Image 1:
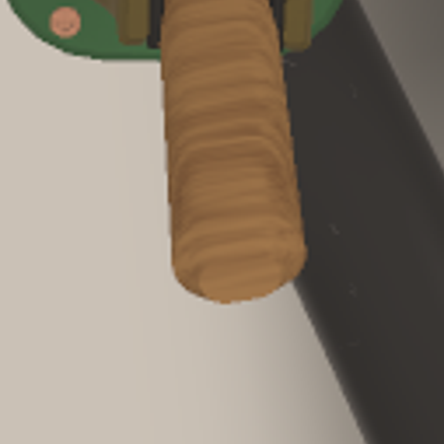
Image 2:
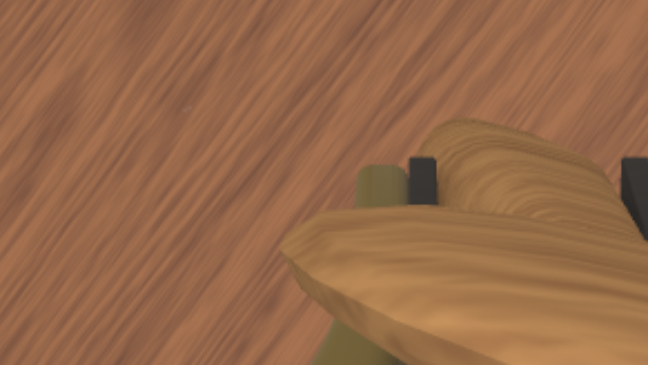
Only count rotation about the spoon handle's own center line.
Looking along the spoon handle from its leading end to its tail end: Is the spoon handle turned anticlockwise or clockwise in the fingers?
Anticlockwise
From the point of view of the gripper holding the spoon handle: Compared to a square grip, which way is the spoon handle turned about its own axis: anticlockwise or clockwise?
Clockwise
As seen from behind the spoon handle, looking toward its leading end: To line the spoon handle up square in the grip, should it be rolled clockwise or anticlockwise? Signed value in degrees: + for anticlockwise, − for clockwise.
+14
